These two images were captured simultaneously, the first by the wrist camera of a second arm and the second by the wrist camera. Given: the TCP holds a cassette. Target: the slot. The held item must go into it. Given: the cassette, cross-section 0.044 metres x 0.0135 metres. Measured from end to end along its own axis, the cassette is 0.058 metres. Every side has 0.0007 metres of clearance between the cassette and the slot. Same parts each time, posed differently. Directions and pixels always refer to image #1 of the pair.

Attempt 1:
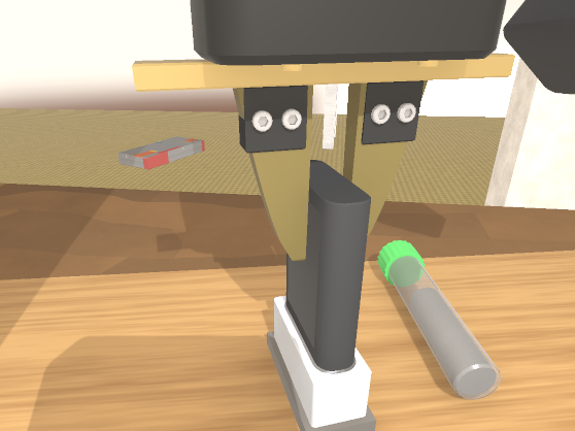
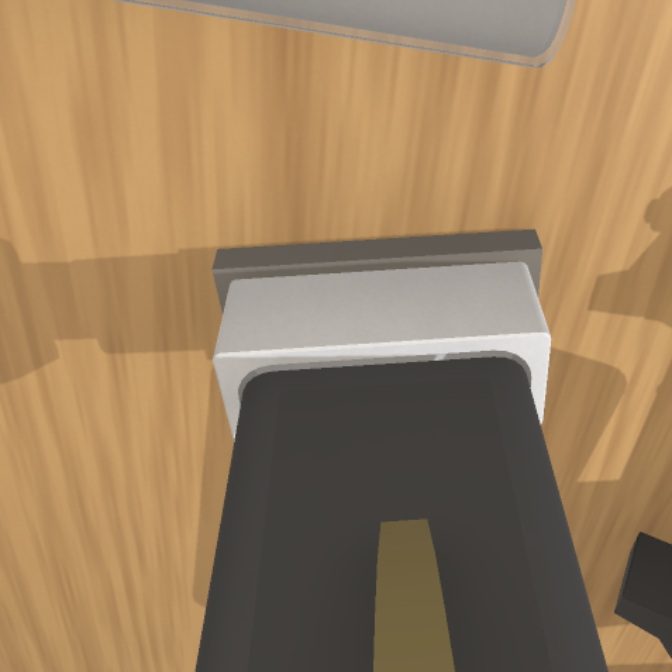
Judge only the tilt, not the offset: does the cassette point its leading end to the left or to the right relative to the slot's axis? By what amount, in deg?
0°

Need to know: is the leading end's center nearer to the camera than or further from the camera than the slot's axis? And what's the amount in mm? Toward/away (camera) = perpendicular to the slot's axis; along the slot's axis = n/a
0 mm

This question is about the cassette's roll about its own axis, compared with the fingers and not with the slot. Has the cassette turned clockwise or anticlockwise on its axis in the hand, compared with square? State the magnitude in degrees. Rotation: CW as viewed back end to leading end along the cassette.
0°
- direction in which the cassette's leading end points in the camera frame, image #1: [0.01, 0.89, 0.46]

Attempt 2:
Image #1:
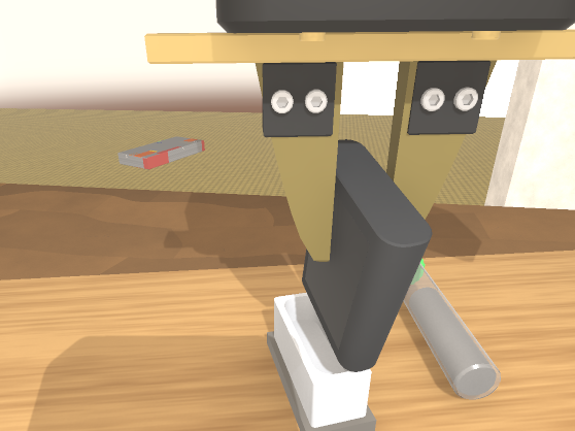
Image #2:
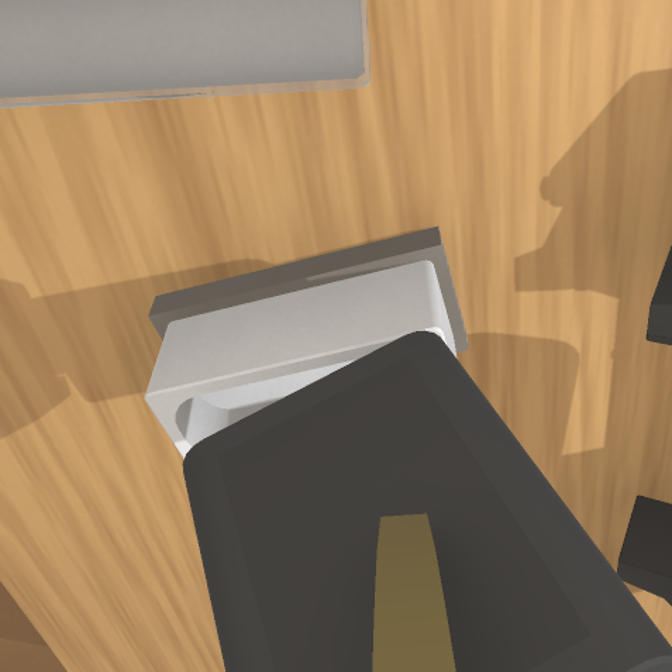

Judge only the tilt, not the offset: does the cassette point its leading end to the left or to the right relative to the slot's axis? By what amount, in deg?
5° left

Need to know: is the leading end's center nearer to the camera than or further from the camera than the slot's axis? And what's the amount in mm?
2 mm nearer

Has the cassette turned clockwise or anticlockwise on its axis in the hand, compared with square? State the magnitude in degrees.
15° anticlockwise
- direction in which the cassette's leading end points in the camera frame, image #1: [-0.04, 0.69, 0.72]

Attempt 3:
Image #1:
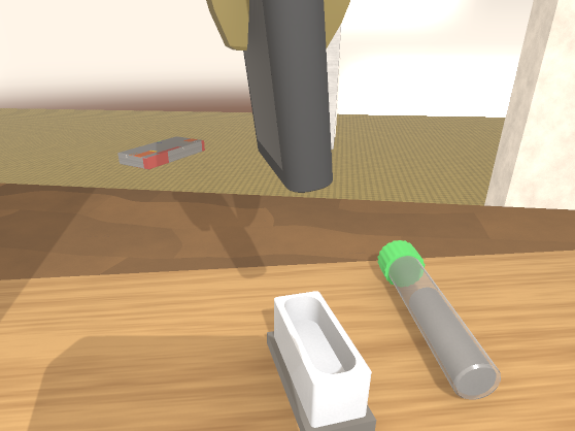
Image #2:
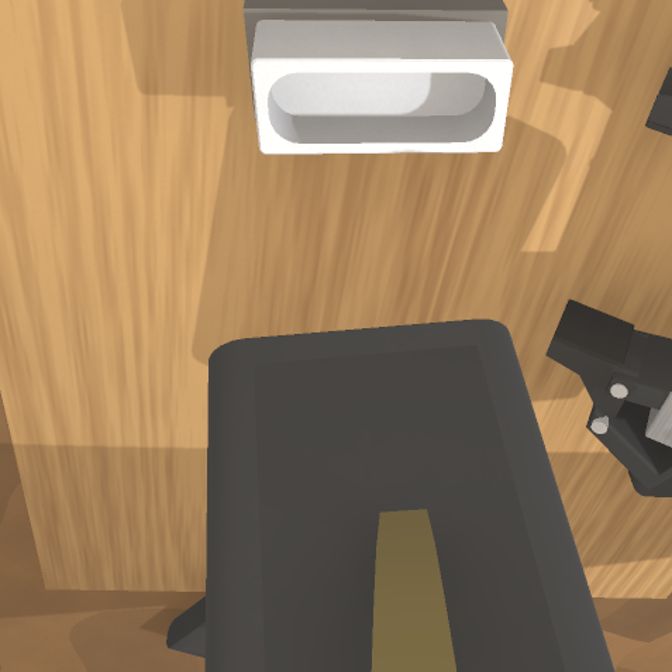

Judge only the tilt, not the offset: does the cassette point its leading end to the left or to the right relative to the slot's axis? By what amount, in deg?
6° right

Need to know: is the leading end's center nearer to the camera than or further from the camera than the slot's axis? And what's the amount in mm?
4 mm further

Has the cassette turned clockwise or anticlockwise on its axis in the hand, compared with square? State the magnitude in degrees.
4° clockwise
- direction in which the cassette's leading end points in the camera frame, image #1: [0.13, 0.83, 0.54]
